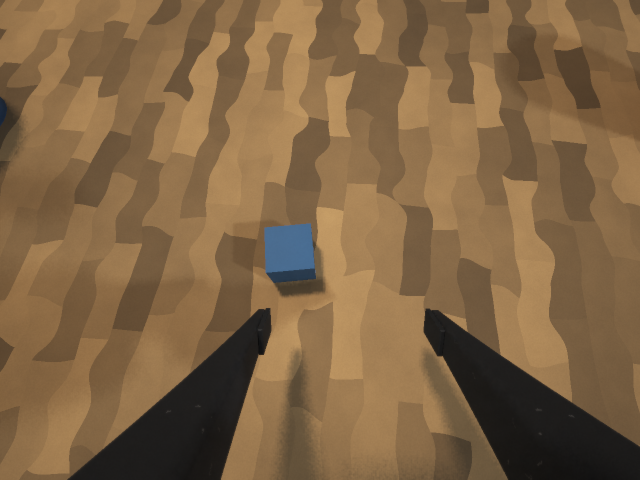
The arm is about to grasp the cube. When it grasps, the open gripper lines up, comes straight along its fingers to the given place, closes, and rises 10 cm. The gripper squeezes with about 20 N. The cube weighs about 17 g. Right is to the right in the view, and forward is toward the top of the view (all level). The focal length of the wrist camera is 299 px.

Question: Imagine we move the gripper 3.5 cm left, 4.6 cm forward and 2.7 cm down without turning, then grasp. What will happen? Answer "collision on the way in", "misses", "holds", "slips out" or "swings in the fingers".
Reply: holds
